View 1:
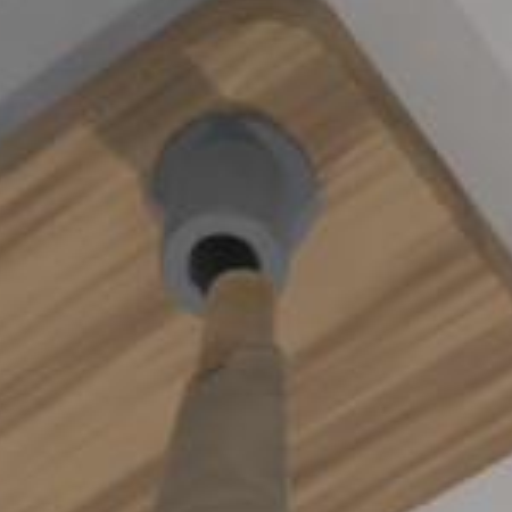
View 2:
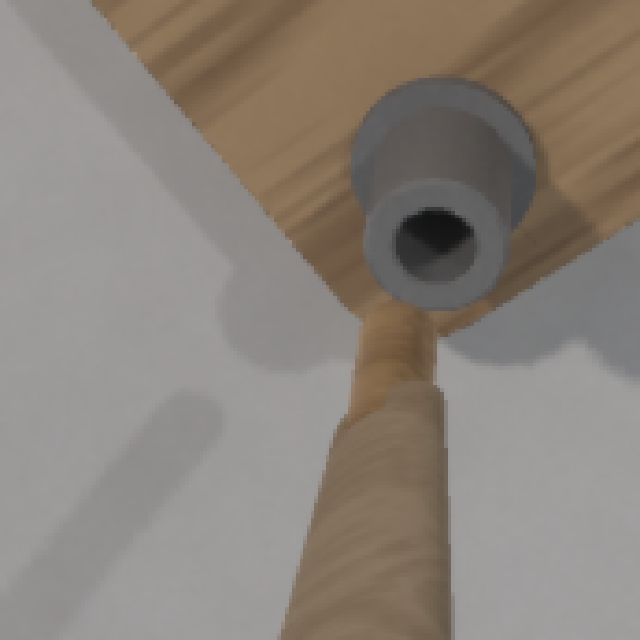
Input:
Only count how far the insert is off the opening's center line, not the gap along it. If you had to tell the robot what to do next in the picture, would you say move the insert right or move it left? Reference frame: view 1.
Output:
I'd say move it left.
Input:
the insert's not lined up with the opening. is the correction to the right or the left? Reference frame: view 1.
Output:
to the left
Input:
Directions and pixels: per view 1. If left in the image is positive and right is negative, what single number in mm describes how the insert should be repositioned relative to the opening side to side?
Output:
+2.0 mm
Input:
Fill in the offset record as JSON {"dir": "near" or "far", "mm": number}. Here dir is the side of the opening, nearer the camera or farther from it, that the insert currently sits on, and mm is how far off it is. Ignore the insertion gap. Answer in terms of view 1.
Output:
{"dir": "near", "mm": 2.6}
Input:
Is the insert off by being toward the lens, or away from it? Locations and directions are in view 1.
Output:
Toward the lens, 2.6 mm.
